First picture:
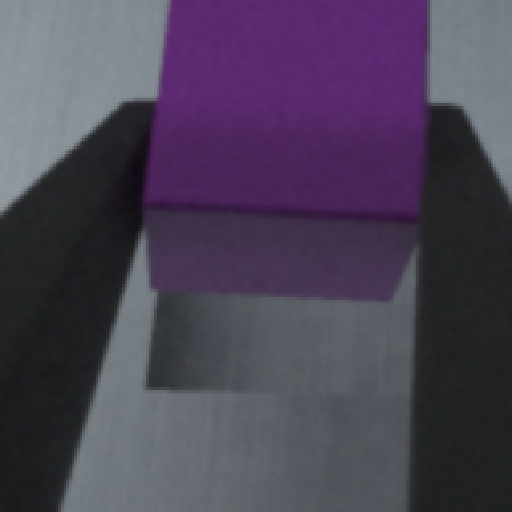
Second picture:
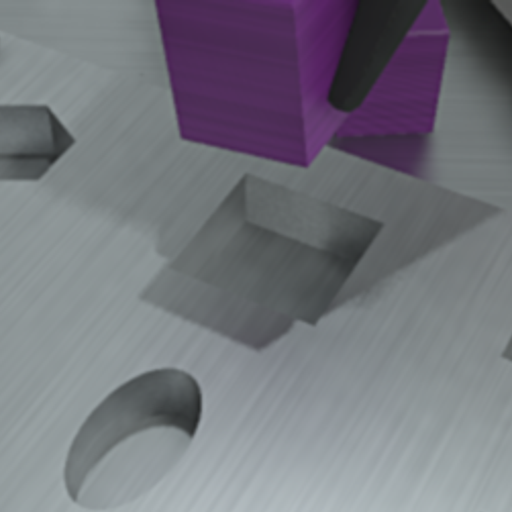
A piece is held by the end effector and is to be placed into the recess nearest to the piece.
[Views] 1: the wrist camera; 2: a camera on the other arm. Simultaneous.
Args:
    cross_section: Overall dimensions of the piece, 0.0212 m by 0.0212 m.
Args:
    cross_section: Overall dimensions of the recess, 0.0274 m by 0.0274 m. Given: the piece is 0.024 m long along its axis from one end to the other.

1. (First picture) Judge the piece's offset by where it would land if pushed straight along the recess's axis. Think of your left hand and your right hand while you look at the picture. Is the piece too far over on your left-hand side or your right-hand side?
It's too far over on the right-hand side.
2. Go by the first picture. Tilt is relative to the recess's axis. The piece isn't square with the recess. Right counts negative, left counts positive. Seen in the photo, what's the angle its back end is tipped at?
-7.4°
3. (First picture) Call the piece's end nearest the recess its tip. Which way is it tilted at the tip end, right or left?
left
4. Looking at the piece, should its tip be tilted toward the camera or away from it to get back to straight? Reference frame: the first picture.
toward
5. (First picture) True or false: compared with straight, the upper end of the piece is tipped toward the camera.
True
